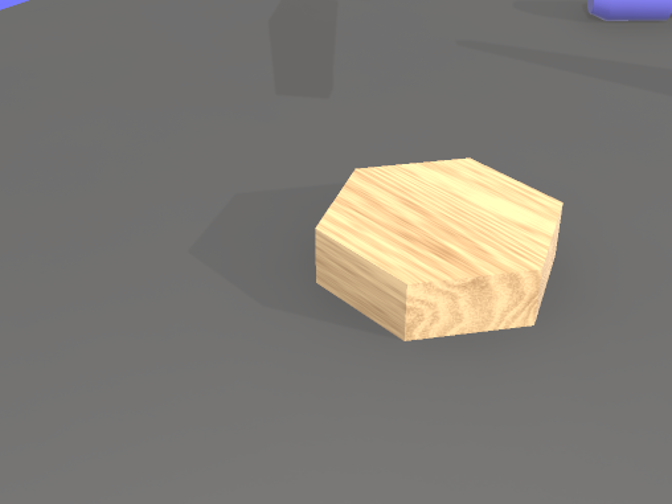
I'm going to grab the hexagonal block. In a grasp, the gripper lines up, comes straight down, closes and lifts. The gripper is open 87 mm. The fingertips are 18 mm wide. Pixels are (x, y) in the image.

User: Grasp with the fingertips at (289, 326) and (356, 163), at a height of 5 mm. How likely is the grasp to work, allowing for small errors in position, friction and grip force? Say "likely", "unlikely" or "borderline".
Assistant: borderline
